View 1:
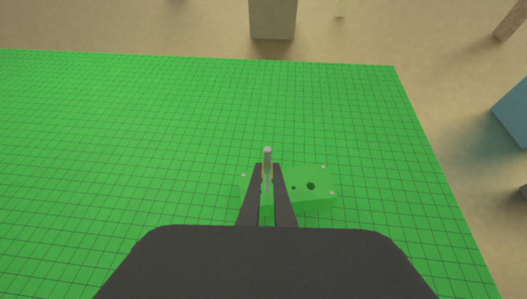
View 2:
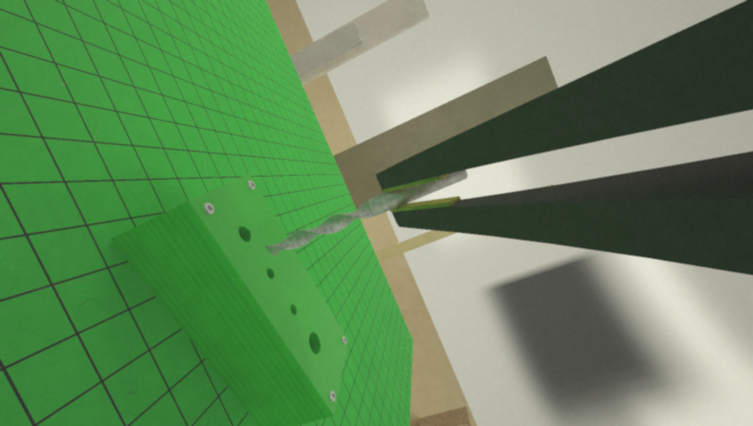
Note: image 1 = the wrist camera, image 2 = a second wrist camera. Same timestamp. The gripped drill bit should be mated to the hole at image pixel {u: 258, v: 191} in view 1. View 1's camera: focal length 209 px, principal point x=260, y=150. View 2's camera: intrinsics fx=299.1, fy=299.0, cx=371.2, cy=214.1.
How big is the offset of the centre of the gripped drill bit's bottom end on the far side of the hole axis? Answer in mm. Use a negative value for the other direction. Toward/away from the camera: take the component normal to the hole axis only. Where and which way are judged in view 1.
-6.8
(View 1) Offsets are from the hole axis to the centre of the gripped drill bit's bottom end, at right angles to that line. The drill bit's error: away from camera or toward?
Toward the camera.
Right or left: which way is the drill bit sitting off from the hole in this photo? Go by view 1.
right
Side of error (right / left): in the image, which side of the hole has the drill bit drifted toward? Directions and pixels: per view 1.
Right
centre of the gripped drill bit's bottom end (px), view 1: x=267, y=192
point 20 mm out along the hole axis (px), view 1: x=258, y=183
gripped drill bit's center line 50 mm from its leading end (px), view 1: x=267, y=169
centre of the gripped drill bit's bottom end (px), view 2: x=270, y=250
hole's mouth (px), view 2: x=245, y=233
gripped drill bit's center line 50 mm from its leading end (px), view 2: x=383, y=203
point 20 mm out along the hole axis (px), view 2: x=285, y=216
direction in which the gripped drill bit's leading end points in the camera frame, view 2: [-0.91, 0.37, 0.20]
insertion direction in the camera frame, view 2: [-0.91, 0.37, 0.20]
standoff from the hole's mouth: 10.9 mm
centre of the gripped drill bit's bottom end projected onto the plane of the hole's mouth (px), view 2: x=248, y=259
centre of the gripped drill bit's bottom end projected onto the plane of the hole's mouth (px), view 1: x=266, y=196
